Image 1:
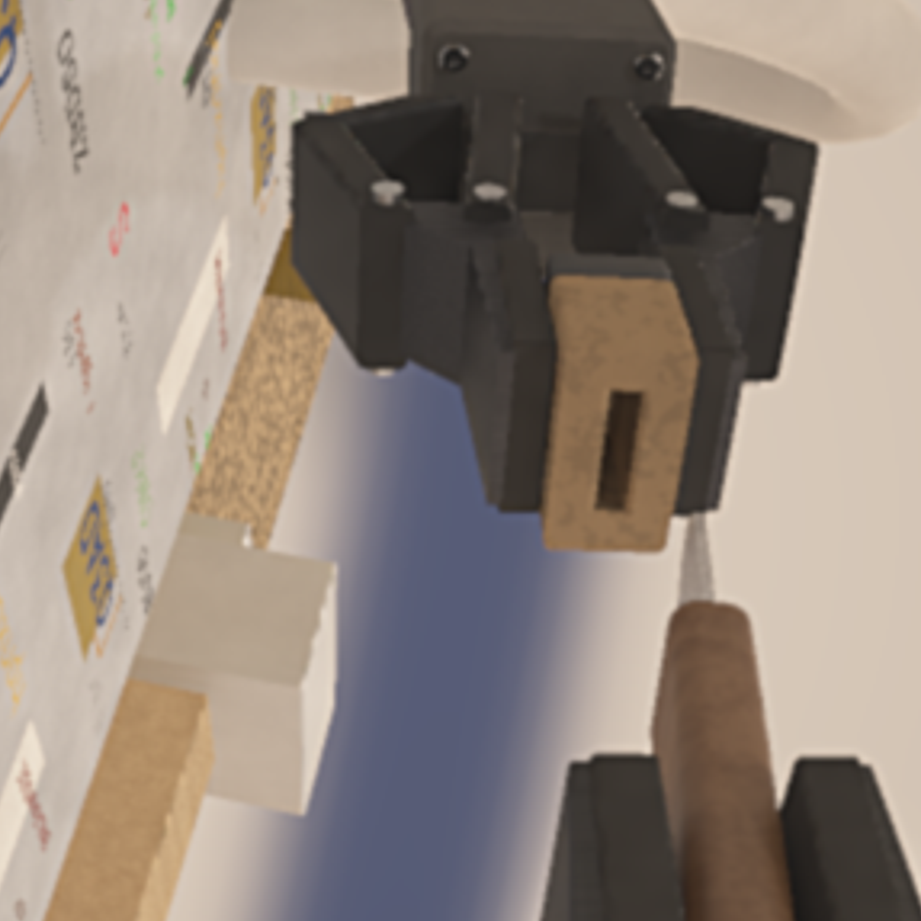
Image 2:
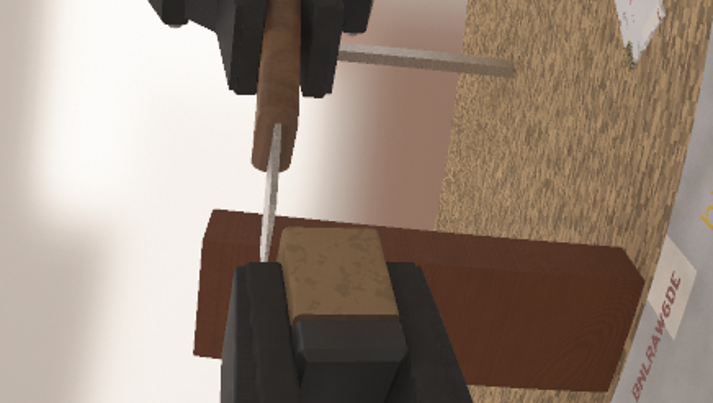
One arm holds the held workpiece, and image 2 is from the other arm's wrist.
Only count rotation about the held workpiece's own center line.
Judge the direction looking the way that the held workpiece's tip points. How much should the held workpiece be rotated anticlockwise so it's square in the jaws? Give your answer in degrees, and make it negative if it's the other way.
1
